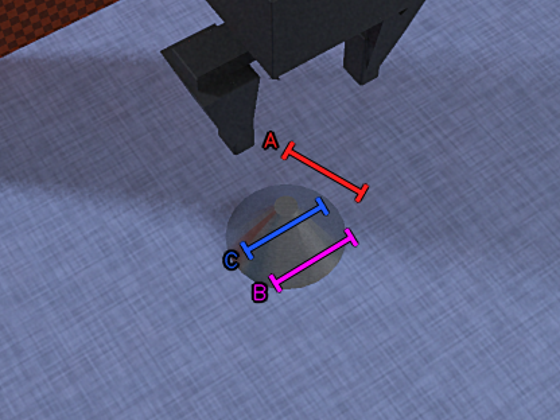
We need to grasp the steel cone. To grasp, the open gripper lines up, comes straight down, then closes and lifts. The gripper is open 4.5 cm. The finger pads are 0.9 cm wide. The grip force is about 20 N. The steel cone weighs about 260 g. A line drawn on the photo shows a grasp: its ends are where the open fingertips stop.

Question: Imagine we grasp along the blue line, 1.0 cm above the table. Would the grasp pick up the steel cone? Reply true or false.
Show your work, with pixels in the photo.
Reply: Open fingertips: [246, 250] and [322, 206]
Way in: a finger hits the steel cone at [323, 206].
Answer: false
